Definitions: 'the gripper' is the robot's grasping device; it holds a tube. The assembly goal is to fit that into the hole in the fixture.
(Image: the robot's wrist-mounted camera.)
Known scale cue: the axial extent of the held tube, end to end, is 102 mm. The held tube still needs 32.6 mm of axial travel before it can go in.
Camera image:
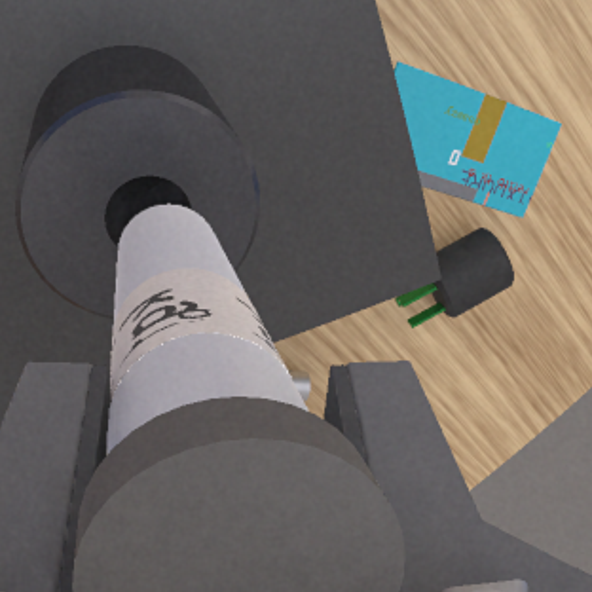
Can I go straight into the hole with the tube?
No. Tilt the tube's rear end 12° to the far side, pivoting on its tip. Move the tube 2 mm left and 5 mm to the far side. Then push it straight in.
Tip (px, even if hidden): (167, 252)
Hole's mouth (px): (148, 217)
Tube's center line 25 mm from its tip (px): (175, 287)
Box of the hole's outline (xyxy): [104, 175, 192, 258]
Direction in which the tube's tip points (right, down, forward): [-0.08, -0.15, 0.99]
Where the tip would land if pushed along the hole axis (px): (153, 193)
